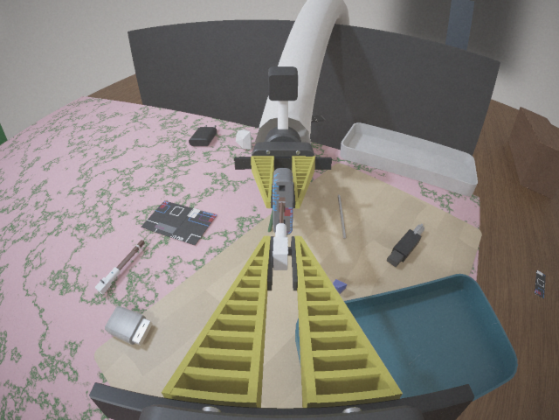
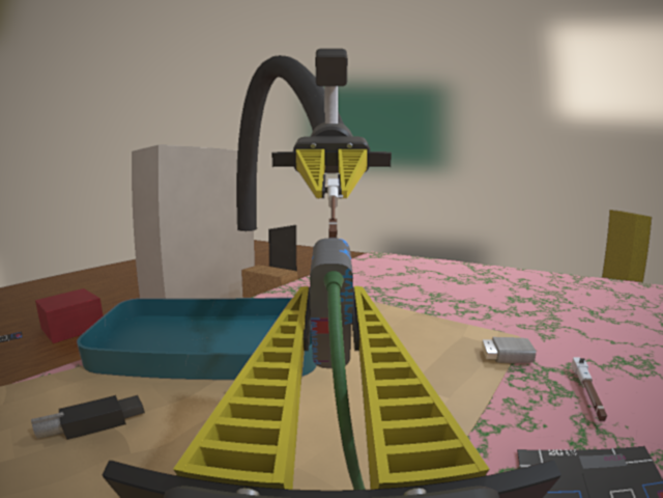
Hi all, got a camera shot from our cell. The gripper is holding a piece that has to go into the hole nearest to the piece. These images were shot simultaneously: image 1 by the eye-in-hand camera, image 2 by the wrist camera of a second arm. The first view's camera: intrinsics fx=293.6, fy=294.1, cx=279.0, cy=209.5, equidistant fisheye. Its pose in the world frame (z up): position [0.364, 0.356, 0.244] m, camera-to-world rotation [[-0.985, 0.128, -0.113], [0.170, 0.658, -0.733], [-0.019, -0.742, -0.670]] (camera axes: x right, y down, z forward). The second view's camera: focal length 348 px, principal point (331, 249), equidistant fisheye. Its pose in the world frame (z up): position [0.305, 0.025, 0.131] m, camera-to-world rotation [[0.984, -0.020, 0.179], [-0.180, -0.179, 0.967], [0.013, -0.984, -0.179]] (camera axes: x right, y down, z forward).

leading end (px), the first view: (281, 199)
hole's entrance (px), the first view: (282, 188)
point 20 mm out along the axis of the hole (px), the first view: (281, 199)
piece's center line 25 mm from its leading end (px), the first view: (281, 214)
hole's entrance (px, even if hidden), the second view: (333, 251)
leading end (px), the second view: (333, 235)
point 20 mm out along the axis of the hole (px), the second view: (333, 235)
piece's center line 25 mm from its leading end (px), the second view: (333, 215)
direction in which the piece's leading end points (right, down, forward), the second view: [0.00, 0.48, -0.88]
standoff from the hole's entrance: 19.9 mm
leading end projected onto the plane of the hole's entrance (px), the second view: (333, 251)
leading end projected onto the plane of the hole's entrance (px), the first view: (282, 188)
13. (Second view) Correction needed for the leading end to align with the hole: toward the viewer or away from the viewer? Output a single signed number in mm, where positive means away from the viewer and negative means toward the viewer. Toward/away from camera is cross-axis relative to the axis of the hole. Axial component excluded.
0.0
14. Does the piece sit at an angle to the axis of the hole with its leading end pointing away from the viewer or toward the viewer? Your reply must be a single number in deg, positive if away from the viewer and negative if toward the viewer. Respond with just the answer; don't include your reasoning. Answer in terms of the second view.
5.2
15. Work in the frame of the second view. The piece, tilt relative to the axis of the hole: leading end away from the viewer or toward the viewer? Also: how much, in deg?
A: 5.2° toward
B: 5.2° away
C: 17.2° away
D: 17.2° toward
B
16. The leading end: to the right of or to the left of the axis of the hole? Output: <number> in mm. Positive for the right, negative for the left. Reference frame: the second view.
0.0
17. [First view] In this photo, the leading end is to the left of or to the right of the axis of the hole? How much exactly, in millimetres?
0.0 mm
